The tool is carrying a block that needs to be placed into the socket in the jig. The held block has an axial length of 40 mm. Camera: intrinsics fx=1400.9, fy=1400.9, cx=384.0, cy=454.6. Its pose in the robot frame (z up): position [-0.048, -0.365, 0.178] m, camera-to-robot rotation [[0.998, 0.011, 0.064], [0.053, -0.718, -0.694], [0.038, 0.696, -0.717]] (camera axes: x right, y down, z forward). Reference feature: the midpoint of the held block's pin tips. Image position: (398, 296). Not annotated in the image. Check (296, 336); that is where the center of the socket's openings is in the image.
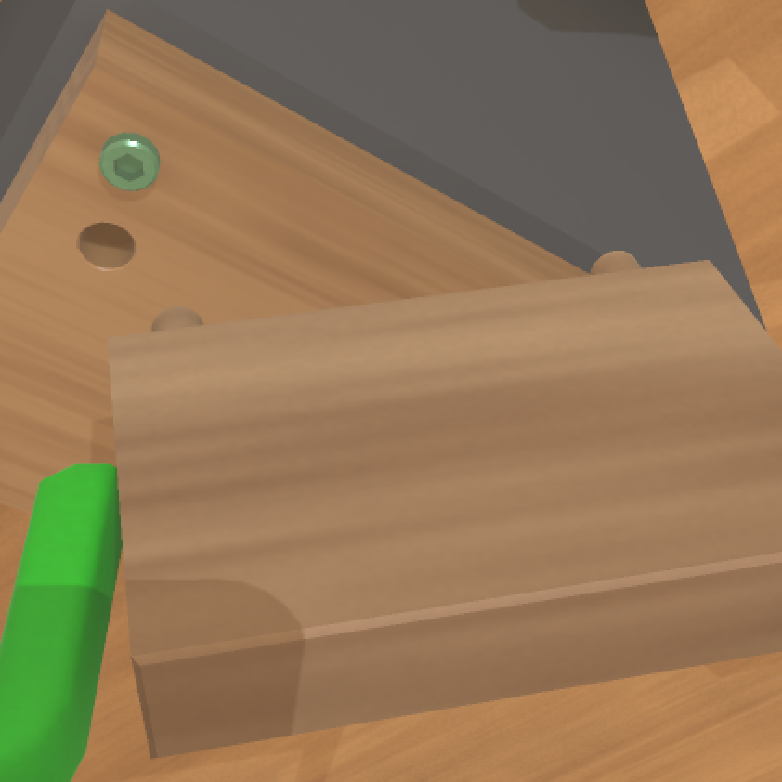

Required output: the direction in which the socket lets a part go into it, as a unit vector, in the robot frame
[0.00, 0.00, -1.00]

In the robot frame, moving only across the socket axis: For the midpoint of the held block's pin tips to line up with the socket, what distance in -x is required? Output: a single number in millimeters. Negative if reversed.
+8.0

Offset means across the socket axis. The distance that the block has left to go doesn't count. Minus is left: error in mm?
8.4 mm

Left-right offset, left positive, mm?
-8.4 mm

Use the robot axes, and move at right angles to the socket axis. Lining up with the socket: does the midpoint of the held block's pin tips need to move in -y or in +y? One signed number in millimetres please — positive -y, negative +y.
+7.5

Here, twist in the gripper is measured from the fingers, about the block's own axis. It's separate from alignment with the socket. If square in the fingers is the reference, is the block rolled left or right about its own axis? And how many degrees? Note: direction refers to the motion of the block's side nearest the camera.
Left, 1 deg

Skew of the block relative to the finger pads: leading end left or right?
Left

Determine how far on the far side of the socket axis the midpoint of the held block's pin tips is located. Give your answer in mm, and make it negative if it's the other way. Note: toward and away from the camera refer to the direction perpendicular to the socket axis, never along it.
-7.1

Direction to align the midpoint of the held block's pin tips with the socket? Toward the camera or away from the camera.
Away

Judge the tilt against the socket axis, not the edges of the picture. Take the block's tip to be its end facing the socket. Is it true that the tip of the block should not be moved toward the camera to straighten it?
No

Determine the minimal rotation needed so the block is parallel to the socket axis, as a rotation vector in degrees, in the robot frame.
[8, -9, 0]

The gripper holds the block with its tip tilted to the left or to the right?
The tip is tilted to the left.

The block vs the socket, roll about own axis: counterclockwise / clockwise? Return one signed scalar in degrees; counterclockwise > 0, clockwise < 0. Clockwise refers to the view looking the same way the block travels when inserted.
+34

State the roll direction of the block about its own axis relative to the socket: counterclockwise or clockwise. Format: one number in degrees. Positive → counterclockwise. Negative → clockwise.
+34
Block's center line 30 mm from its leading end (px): (497, 537)
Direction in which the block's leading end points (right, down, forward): [-0.19, -0.58, 0.79]
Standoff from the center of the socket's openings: 4.0 mm
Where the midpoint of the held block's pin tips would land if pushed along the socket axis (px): (396, 266)
